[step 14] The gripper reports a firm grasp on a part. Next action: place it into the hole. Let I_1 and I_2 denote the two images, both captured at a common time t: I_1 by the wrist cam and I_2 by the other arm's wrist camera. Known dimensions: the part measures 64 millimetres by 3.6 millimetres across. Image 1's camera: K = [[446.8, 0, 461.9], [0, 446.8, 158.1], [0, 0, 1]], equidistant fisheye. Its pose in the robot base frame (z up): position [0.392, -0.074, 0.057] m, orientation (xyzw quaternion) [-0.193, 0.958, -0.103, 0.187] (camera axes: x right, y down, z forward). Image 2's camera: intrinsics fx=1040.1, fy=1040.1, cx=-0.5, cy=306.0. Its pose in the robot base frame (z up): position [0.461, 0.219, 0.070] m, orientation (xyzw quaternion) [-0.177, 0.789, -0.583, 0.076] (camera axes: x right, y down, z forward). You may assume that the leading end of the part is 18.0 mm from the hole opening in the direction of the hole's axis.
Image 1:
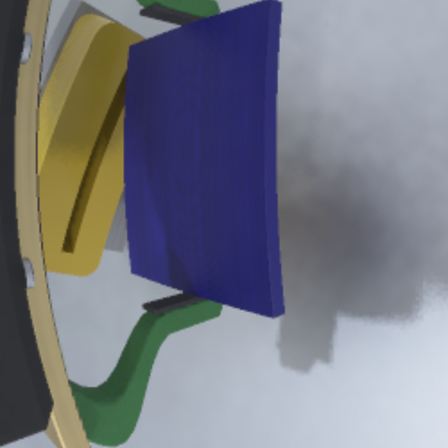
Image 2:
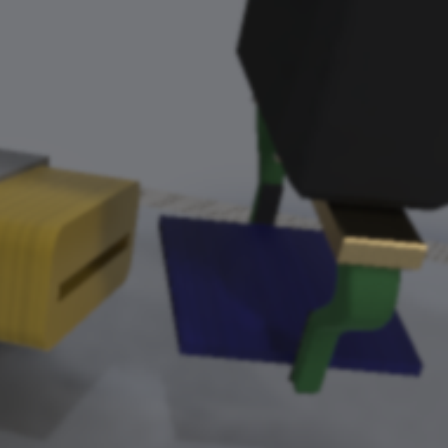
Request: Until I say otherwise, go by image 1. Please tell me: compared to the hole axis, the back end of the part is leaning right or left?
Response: Right
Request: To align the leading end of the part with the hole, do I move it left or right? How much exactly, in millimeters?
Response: 7.2 mm left
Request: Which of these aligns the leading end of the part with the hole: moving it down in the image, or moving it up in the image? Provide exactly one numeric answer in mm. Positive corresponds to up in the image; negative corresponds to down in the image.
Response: -2.7
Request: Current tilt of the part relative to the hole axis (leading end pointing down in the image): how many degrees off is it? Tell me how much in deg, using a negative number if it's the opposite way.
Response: 12
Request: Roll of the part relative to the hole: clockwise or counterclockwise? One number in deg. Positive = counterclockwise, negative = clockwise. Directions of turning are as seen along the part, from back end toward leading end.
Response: 16
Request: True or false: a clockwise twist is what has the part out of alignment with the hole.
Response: False
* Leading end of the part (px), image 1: (128, 159)
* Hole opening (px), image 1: (95, 159)
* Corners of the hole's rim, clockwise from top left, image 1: (131, 59), (142, 65), (73, 253), (61, 251)
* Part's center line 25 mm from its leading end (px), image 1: (174, 159)
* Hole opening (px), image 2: (97, 264)
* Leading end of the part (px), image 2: (168, 278)
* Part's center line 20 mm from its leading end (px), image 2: (242, 285)
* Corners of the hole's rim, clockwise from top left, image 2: (59, 284), (129, 231), (127, 247), (57, 303)
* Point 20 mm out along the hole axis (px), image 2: (170, 277)
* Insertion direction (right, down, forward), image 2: [-0.93, -0.19, 0.33]
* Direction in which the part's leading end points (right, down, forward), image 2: [-1.00, -0.09, -0.01]
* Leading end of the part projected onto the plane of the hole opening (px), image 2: (103, 266)
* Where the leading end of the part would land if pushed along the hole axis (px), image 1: (109, 140)
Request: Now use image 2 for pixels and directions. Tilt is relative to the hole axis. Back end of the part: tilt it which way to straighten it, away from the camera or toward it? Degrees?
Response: Toward the camera, 20°
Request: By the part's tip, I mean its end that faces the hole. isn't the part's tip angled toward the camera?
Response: yes
